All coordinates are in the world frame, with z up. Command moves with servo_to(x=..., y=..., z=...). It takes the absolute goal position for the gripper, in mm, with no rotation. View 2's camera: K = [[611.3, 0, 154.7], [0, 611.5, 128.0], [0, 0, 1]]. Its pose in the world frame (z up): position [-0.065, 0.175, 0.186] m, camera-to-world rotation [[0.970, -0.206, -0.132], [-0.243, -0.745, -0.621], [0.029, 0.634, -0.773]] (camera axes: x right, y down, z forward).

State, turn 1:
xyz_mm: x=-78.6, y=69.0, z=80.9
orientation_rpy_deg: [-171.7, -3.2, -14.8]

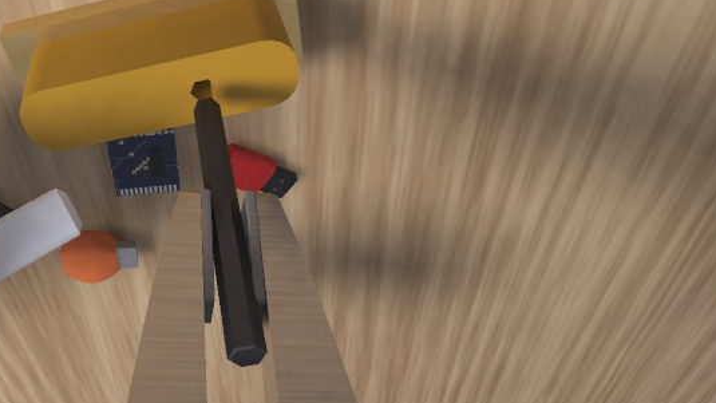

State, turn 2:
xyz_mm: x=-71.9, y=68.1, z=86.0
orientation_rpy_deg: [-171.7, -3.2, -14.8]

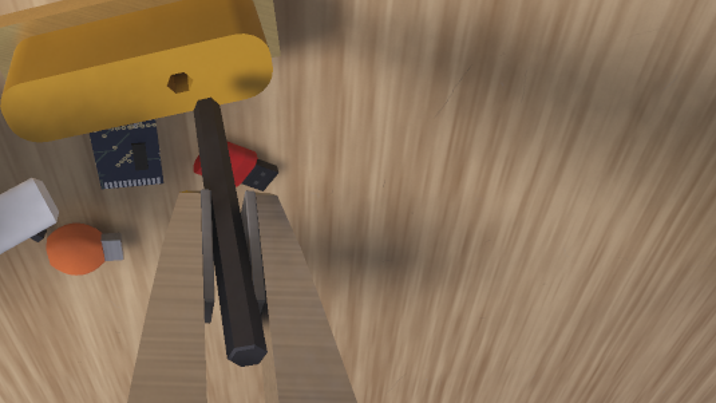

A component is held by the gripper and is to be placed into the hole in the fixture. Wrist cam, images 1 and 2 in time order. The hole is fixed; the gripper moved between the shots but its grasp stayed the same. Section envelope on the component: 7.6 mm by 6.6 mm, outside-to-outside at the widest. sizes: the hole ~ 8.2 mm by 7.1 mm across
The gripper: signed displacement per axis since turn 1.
x=6.7, y=-0.9, z=5.1
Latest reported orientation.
[-171.7, -3.2, -14.8]
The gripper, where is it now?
x=-71.9, y=68.1, z=86.0
